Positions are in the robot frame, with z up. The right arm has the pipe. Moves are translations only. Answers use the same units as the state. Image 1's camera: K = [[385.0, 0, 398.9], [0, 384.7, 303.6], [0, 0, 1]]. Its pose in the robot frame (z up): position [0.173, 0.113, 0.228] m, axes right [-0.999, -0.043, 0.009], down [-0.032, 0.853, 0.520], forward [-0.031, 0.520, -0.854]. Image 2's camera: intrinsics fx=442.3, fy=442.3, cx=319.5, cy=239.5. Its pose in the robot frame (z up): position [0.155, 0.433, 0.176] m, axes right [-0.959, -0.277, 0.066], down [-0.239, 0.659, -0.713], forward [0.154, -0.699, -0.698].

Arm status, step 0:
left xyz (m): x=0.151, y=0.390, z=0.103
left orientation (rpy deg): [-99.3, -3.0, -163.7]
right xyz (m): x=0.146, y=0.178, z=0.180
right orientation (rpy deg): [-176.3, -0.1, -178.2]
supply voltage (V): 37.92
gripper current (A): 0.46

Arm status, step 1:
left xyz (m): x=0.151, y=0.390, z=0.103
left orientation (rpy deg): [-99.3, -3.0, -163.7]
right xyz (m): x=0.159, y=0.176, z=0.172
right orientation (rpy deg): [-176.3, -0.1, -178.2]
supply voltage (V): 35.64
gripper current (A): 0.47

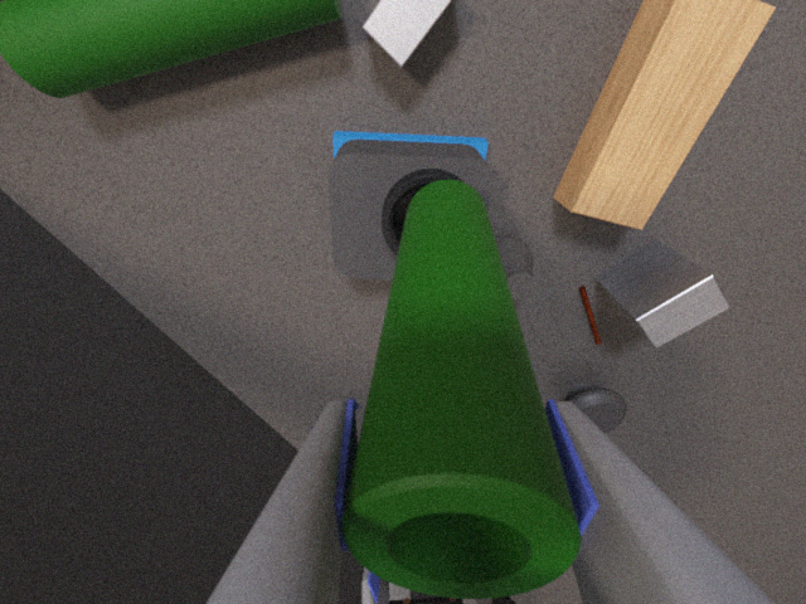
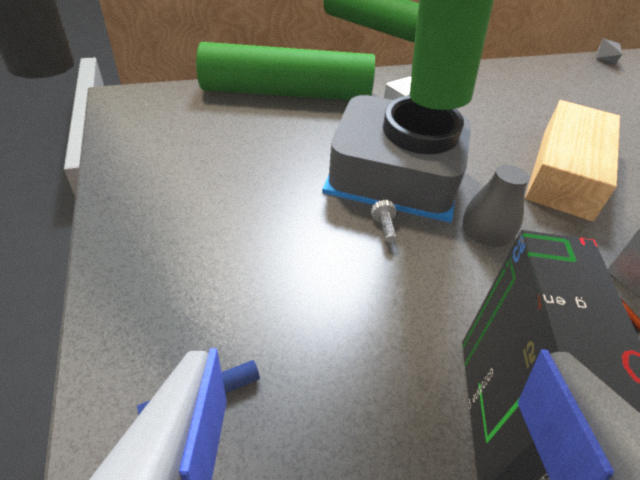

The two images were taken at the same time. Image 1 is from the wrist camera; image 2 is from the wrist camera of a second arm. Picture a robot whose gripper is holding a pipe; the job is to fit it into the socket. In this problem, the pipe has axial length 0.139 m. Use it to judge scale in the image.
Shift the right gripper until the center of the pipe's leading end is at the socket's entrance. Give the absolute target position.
x=0.165, y=0.182, z=0.160

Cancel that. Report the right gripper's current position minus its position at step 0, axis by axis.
x=0.013, y=-0.002, z=-0.008

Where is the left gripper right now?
x=0.151, y=0.390, z=0.103
